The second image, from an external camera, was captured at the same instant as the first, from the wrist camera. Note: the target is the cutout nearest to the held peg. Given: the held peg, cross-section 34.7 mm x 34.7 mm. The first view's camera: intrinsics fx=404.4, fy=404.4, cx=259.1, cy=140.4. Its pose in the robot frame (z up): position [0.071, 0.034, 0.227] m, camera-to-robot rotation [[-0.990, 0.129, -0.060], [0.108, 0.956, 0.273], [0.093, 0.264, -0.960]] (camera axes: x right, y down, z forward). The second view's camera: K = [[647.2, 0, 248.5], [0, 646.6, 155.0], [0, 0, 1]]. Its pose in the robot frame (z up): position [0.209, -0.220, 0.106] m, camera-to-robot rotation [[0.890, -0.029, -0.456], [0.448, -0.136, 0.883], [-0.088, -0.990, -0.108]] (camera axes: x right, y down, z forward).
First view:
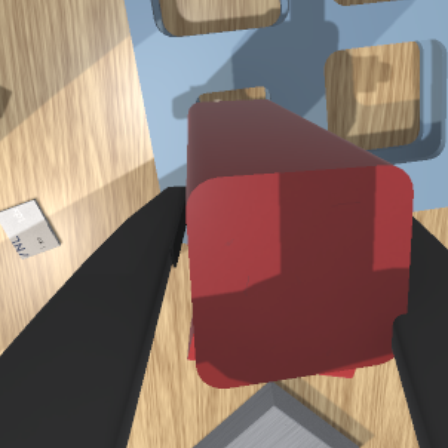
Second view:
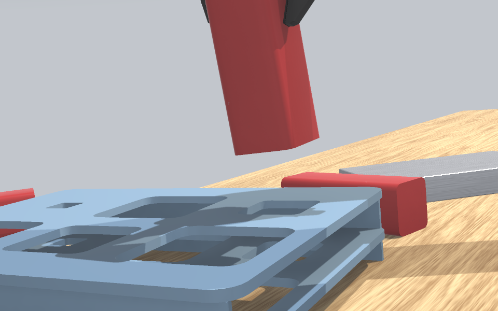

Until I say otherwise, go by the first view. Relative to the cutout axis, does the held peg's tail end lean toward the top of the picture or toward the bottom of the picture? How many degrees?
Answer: Up, 4°
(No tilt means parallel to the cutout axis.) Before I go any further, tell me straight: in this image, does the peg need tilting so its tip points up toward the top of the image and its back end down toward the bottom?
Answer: Yes
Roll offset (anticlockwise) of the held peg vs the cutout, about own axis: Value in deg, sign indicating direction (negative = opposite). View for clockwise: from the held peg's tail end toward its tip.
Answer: -5
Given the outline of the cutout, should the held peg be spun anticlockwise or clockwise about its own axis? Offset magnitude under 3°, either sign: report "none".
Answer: Anticlockwise
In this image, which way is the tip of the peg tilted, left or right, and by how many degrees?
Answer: Left, 4 degrees
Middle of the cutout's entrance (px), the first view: (236, 126)
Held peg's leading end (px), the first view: (234, 144)
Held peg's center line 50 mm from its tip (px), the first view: (253, 181)
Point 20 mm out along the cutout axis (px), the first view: (238, 137)
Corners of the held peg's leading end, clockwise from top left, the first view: (187, 102), (276, 98), (277, 183), (192, 189)
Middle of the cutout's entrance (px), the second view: (279, 207)
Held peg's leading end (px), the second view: (277, 146)
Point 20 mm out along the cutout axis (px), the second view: (276, 168)
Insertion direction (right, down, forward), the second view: [0.09, 0.99, 0.11]
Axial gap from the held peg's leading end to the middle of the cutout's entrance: 31.8 mm
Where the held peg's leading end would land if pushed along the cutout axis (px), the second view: (282, 207)
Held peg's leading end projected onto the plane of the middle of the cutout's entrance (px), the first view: (232, 126)
